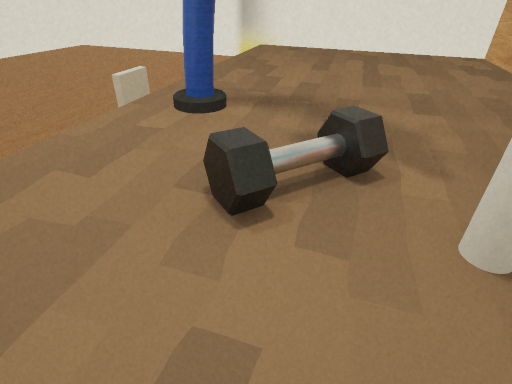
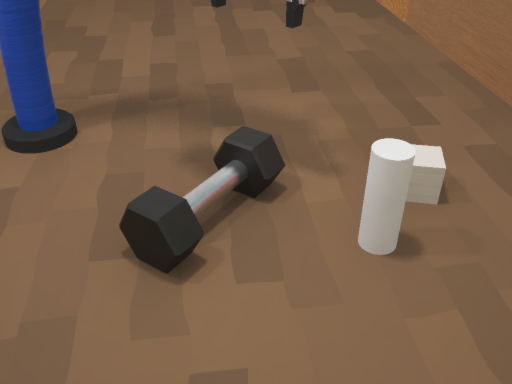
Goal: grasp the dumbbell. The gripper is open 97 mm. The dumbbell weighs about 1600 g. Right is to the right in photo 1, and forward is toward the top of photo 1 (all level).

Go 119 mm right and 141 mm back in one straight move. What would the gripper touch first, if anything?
Nothing
